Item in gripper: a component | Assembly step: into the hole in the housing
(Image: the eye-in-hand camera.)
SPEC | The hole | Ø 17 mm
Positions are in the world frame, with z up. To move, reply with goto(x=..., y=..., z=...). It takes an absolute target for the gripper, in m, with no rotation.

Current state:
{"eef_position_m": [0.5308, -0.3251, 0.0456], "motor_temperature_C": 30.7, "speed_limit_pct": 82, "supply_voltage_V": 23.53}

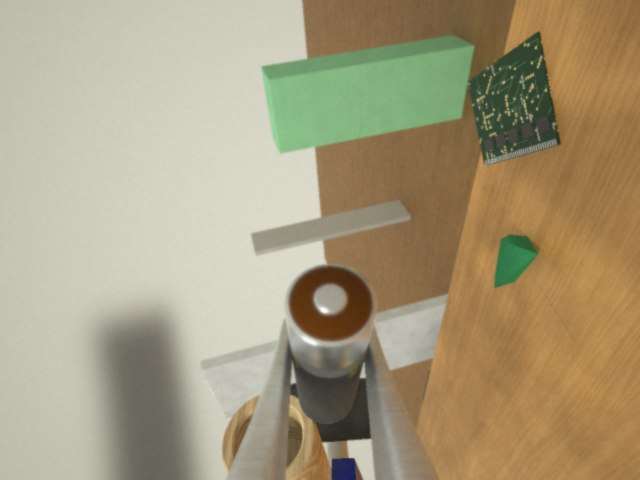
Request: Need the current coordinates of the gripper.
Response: [0.5308, -0.3251, 0.0456]
